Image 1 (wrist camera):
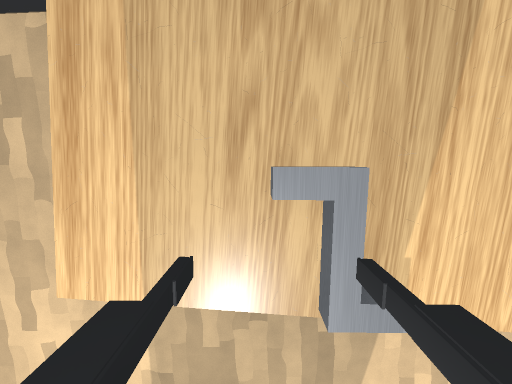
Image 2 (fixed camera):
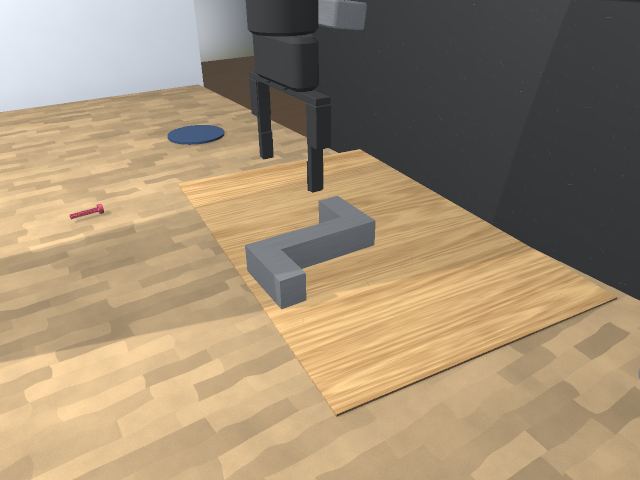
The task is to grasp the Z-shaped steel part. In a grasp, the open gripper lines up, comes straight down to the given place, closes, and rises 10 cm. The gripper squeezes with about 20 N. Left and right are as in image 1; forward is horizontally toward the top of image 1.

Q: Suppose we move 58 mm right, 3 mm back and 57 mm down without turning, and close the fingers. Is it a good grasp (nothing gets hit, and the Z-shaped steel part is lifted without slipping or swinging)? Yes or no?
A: Yes

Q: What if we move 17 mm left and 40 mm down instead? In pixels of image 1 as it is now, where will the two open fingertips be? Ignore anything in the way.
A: [185, 242] and [310, 243]

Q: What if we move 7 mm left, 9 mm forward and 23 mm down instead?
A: [191, 238] and [331, 240]
